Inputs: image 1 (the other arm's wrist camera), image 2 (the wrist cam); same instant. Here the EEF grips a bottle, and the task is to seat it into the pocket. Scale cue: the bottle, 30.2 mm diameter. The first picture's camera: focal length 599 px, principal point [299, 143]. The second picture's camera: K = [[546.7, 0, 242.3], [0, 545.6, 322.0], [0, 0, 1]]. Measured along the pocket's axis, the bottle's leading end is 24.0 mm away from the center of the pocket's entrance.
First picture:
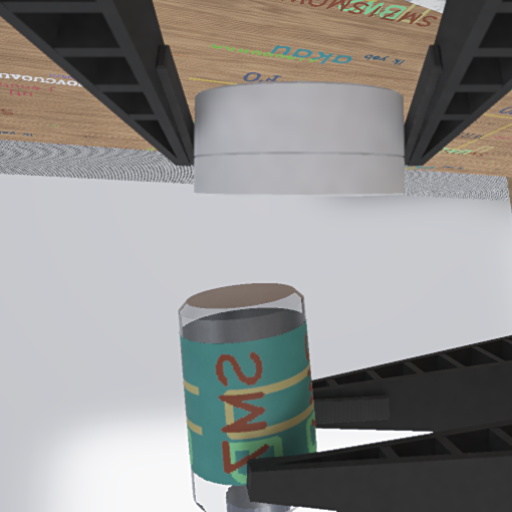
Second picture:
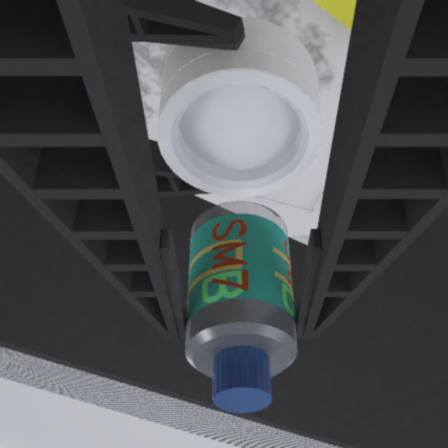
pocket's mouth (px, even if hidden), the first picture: [299, 193]
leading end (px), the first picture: [241, 294]
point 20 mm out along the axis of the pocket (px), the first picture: [299, 275]
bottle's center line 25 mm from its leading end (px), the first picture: [249, 399]
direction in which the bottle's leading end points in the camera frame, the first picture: [-0.09, -1.00, 0.03]
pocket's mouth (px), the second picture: [240, 142]
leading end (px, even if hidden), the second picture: [239, 232]
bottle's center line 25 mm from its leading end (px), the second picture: [240, 295]
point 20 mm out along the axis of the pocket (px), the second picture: [240, 190]
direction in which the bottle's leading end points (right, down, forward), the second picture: [-0.02, -0.83, 0.56]
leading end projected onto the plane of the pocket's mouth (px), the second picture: [239, 175]
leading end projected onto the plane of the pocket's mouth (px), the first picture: [241, 194]

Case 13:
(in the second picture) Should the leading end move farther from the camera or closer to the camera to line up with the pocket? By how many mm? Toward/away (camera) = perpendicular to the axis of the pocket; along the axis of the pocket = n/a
14.3 mm closer

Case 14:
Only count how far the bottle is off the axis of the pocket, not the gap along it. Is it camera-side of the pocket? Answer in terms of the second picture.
No.

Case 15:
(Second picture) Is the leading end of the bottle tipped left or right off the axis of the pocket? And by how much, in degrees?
1° left

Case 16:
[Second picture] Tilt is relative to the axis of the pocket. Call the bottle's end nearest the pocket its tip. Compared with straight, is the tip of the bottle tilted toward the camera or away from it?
The tip is tilted 5° away from the camera.

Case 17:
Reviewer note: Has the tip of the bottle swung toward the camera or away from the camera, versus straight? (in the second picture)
The tip has swung 5° away from the camera.
